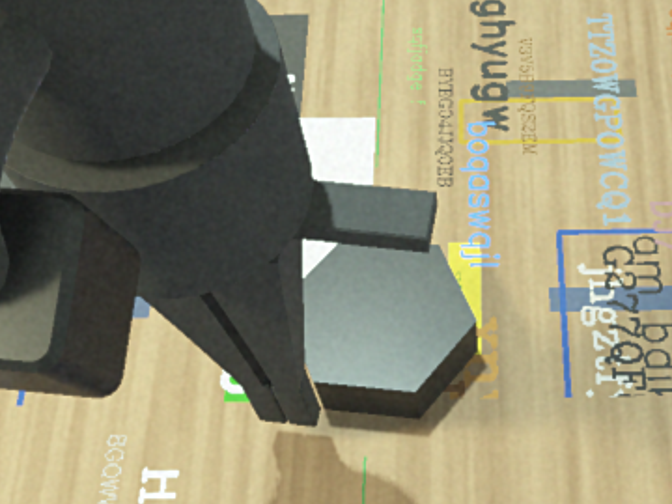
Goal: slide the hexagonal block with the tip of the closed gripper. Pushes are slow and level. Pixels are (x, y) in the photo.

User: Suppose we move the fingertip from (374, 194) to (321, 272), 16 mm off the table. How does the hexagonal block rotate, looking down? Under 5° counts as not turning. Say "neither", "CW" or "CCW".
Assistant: CCW
